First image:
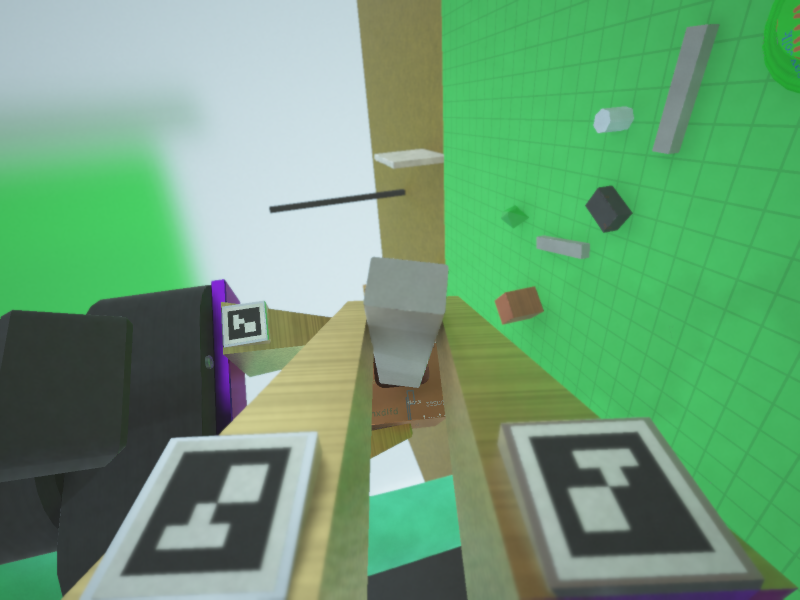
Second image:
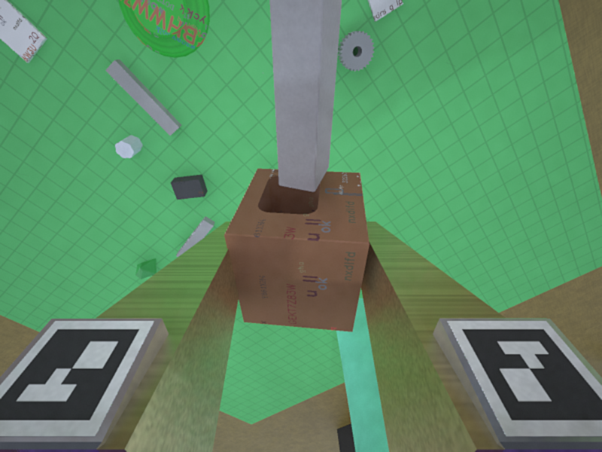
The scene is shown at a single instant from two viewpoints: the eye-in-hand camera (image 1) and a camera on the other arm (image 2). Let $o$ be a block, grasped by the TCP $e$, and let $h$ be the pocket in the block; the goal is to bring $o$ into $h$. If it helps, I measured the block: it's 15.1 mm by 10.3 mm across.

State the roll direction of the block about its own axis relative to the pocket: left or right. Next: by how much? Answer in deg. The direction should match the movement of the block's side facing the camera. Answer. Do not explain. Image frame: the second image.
13° left
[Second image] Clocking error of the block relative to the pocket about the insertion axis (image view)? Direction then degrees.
CW 13 deg
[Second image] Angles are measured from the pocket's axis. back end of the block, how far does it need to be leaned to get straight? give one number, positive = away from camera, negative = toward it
+2°
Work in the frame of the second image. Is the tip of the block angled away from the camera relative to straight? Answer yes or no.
yes
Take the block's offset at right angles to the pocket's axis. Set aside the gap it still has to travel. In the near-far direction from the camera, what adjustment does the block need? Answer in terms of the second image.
Move it farther from the camera.
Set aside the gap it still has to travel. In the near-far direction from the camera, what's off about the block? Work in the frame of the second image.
It's too near the camera.
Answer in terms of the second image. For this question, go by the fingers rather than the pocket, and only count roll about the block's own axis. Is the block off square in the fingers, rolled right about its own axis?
No
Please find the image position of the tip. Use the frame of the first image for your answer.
[401, 372]
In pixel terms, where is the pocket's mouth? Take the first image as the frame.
[401, 364]
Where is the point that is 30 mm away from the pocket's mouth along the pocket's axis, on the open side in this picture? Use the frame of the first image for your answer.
[405, 342]
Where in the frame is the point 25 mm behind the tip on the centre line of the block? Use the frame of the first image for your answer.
[402, 355]
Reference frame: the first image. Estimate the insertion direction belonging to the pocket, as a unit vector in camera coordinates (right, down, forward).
[-0.04, 0.39, 0.92]
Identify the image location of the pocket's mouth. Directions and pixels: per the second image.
[291, 192]
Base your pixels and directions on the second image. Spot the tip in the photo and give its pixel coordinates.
[305, 175]
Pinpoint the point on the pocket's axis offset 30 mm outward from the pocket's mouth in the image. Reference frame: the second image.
[287, 83]
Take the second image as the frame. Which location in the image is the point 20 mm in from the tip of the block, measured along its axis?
[306, 101]
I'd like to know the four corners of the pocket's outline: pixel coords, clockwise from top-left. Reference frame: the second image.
[270, 174], [321, 177], [317, 215], [254, 211]
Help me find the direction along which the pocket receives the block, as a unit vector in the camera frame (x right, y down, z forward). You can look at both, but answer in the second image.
[0.01, 0.78, 0.62]
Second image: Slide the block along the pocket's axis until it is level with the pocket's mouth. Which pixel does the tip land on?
[304, 195]
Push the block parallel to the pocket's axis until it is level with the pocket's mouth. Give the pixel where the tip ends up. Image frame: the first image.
[400, 375]
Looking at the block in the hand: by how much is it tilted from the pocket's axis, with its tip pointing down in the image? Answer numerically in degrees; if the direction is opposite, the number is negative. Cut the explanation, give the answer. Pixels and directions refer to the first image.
-1
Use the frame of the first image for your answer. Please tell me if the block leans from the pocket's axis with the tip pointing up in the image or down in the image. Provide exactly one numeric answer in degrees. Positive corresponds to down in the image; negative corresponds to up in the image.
-1
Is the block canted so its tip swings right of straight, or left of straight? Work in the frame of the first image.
Right
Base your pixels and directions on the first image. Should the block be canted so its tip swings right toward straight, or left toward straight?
Left
